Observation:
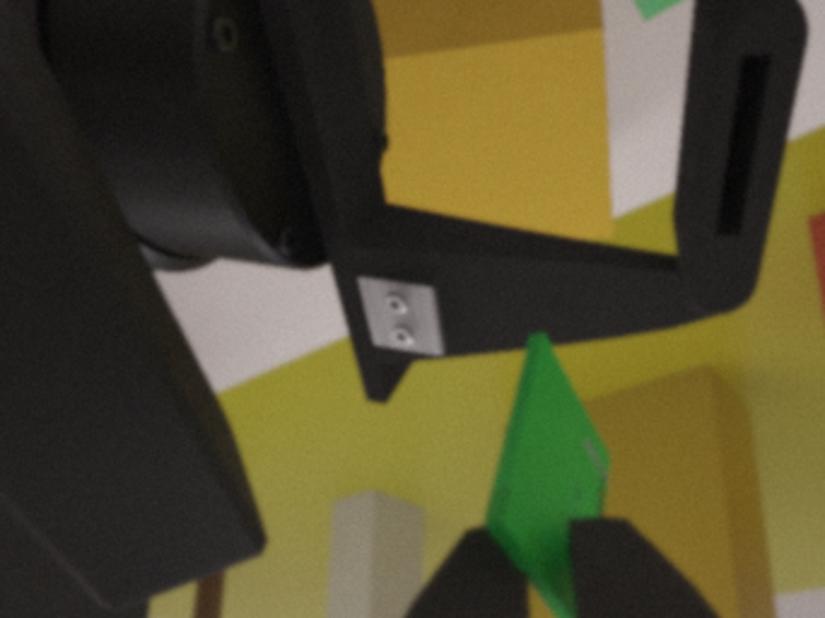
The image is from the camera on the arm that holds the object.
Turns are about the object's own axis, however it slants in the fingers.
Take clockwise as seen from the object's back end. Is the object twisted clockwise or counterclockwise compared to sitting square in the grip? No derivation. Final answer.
counterclockwise
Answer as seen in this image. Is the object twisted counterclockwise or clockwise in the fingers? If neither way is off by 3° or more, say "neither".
counterclockwise
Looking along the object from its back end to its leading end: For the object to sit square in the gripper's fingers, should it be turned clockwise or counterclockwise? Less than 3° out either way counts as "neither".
clockwise
